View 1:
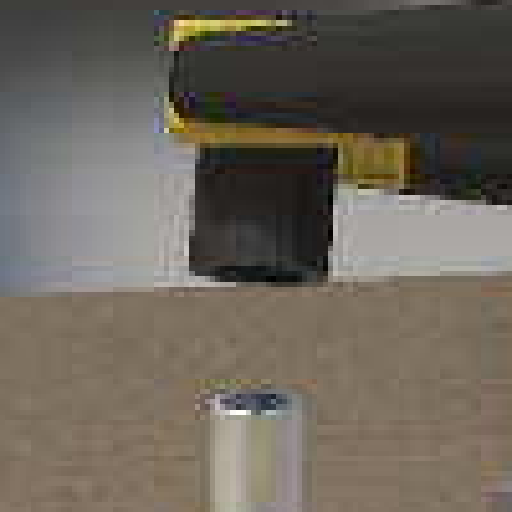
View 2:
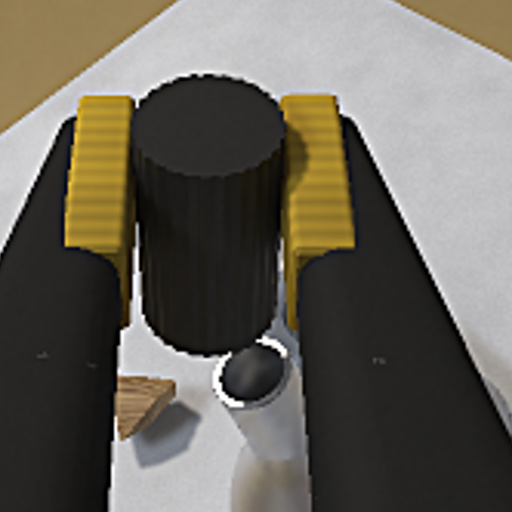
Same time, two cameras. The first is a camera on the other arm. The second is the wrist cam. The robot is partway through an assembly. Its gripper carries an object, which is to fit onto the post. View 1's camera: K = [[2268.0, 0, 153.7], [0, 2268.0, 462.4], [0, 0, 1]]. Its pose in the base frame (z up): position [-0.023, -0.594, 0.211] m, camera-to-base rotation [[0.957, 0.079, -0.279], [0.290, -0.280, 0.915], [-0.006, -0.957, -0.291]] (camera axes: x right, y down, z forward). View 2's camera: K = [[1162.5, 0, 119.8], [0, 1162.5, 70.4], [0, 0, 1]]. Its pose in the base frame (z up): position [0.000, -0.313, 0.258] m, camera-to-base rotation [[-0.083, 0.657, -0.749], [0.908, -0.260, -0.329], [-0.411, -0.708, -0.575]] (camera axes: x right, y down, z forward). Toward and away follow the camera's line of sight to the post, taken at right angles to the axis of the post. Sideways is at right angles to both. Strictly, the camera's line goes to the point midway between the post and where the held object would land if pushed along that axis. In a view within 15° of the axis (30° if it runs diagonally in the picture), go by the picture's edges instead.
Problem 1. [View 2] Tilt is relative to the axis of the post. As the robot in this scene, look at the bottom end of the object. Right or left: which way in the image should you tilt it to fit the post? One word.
right
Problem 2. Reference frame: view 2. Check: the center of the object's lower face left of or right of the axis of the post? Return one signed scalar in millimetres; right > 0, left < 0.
0.0
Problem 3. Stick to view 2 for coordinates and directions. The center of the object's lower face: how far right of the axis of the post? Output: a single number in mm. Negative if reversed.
0.0
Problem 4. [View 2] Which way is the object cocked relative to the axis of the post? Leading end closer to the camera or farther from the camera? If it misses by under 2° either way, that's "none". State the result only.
farther
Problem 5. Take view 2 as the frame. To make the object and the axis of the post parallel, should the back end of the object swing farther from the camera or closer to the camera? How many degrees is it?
farther, 8.2°
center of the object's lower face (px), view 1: (258, 274)
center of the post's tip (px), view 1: (256, 401)
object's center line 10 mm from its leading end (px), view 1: (264, 185)
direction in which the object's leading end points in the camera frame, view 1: [-0.07, 1.00, -0.07]
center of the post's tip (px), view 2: (251, 372)
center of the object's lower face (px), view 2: (208, 302)
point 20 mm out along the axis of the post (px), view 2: (190, 273)
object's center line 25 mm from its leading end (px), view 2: (207, 144)
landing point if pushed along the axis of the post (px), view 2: (252, 372)
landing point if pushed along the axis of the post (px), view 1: (257, 401)
